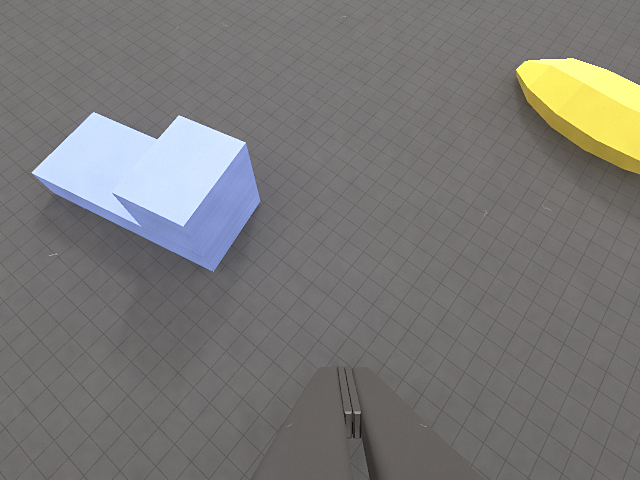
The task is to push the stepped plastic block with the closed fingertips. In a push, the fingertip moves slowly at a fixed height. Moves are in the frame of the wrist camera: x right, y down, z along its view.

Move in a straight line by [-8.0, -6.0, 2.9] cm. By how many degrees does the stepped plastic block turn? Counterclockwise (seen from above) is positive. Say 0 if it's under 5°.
-18
